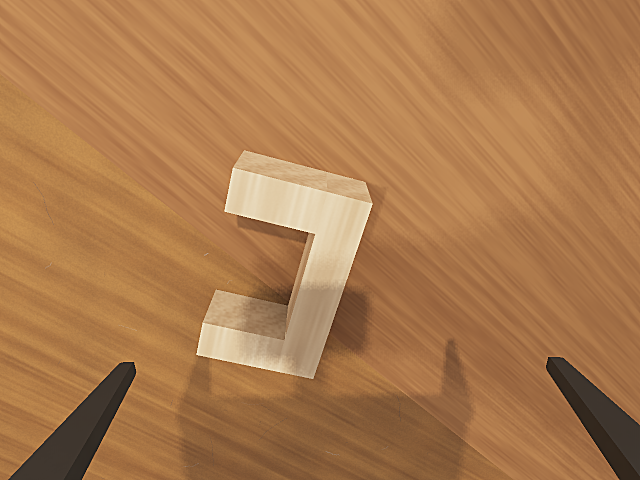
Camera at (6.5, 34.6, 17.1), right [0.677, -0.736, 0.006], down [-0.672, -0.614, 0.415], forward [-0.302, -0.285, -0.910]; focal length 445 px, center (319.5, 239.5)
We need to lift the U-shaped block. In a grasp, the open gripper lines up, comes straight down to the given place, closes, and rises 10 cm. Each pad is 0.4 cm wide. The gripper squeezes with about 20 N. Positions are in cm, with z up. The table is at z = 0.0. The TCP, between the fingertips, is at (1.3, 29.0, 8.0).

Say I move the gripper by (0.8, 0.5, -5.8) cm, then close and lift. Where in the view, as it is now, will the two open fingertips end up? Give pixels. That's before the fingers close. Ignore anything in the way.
(193, 239) and (481, 236)

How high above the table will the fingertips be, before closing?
2.2 cm

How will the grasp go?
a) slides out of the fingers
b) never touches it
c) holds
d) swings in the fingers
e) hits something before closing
c

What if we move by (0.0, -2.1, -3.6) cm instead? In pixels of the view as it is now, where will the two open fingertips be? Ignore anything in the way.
(226, 329) and (534, 325)

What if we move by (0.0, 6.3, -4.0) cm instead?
(6, 164) and (360, 160)

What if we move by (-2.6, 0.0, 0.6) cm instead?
(72, 439) and (476, 434)

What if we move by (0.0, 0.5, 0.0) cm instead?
(118, 356) and (535, 351)

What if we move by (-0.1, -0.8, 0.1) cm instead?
(156, 388) and (563, 383)

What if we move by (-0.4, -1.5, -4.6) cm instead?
(210, 309) and (501, 306)
